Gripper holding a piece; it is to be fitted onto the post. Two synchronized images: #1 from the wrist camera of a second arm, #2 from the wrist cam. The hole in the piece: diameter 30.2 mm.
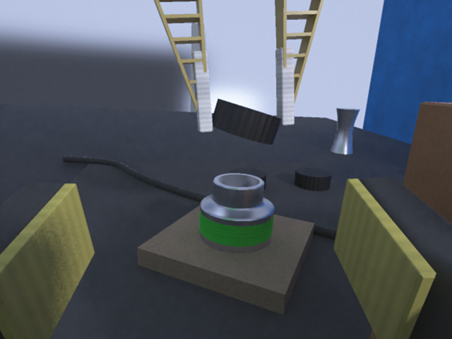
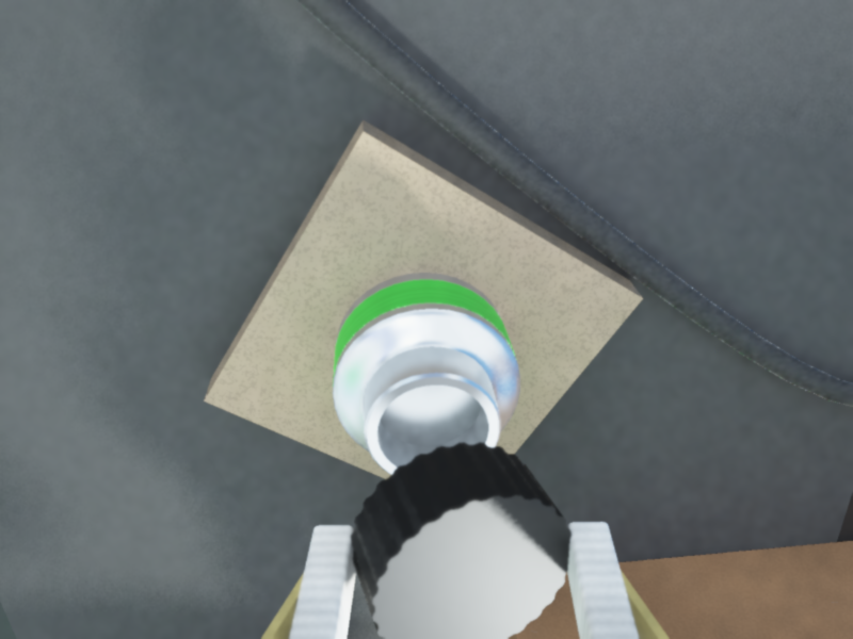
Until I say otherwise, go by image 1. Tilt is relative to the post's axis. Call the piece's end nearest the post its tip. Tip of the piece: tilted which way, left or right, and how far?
15° to the left
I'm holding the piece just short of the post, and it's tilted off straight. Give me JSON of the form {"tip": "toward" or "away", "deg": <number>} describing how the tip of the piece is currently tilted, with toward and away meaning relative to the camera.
{"tip": "toward", "deg": 3}
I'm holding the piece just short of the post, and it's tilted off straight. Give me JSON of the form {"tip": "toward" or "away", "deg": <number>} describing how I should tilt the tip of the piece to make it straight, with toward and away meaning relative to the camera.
{"tip": "away", "deg": 3}
